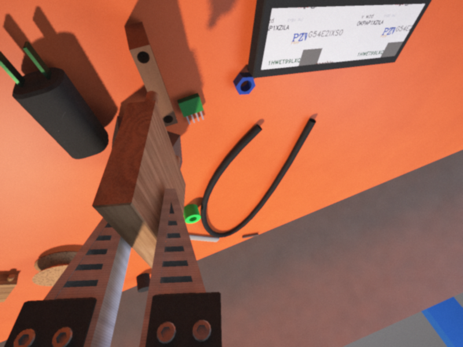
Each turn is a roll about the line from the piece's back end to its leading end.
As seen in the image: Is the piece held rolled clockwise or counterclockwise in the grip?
counterclockwise
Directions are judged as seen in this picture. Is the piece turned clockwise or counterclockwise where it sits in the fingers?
counterclockwise
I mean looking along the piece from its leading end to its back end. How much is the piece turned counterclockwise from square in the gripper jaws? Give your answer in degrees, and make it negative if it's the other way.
-6
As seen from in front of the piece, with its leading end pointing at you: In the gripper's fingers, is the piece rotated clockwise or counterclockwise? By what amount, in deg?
6 degrees clockwise
